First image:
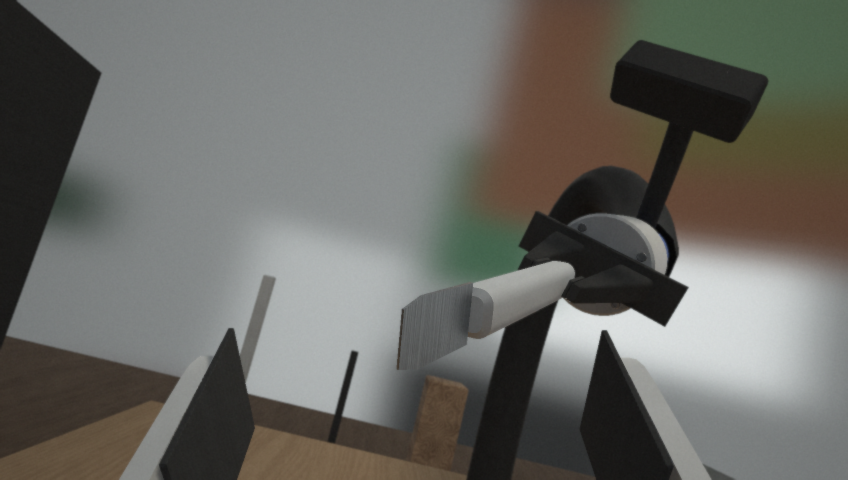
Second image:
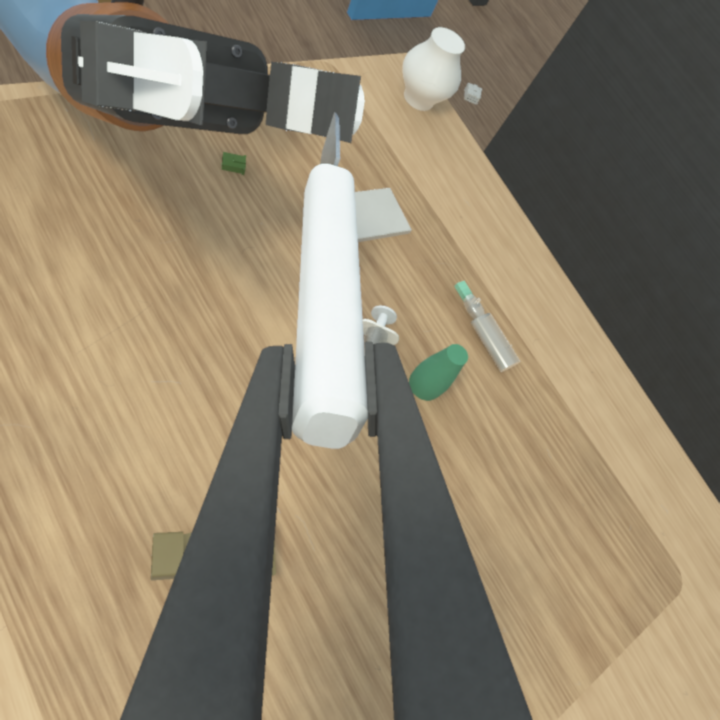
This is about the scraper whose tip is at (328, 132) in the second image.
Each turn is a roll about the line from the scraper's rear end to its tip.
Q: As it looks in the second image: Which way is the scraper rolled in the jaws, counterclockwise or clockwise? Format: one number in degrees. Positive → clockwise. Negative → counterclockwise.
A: 20
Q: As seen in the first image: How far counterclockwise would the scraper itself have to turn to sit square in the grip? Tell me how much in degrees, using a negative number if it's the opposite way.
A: -20
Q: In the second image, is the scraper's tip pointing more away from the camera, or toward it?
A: Away
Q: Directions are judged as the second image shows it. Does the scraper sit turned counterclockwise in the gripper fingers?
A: No
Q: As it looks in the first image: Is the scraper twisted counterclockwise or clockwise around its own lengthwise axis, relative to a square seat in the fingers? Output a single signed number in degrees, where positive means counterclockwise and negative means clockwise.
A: 20
